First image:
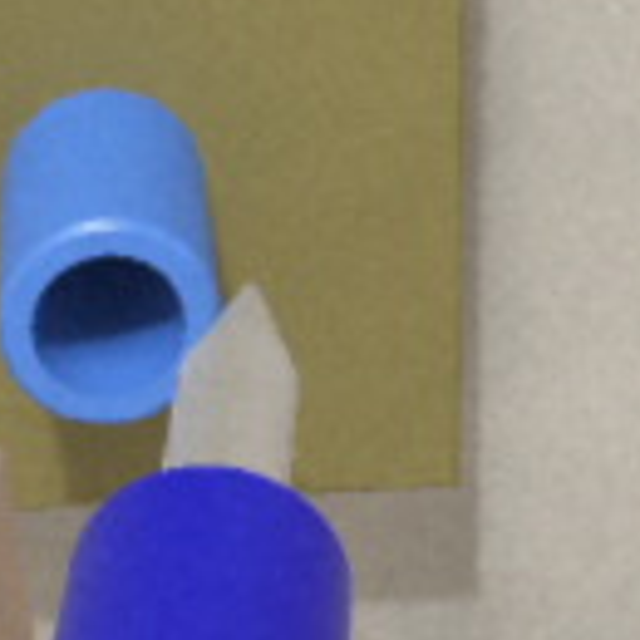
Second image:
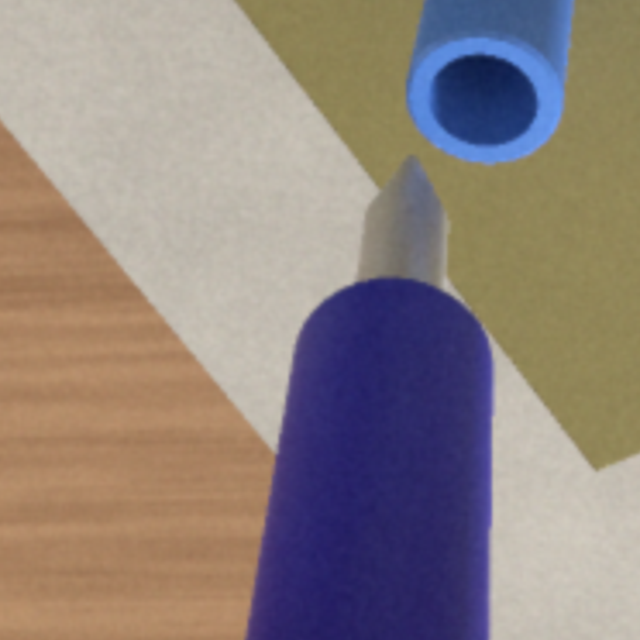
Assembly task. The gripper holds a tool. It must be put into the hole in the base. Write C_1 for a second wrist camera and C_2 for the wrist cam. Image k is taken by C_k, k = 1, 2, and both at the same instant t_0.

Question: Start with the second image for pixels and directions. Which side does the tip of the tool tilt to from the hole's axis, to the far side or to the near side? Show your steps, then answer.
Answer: If it were straight, the tool would be seen about 37° from end-on
It's seen about 30° from end-on
Its rear end leans 37 - 30 = 7° to the near side, so its tip points to the far side
So: far side
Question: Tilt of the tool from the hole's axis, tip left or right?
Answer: left
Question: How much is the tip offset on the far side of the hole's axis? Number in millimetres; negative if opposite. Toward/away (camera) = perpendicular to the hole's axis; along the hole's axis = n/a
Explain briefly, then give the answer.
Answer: The second image: tip at [412, 159], hole at [483, 100]
The first image: tip at [251, 291], hole at [108, 326]
Let g be the gap along the axis, d the offset away from the second image's camera, and s the offset to the right in the second image
s ≈ -4.1 mm
In the second image it looks 4.9 mm out along the axis: 0.58 g + 0.81 d + 0.02 s = 4.9
In the first image it looks -1.2 mm out along the axis: 0.45 g - 0.64 d - 0.62 s = -1.2
Solving: g = 0.2 mm, d = 6.0 mm
So: 6.0
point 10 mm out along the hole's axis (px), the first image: [113, 428]
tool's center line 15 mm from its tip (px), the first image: [227, 464]
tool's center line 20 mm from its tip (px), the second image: [396, 324]
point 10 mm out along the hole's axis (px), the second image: [468, 190]
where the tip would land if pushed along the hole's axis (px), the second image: [412, 157]
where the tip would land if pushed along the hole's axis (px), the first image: [250, 289]
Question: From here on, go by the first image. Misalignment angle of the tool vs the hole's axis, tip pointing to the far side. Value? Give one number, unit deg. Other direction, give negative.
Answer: -3
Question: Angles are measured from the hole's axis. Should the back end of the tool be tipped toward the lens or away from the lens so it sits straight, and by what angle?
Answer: Toward the lens, 3°
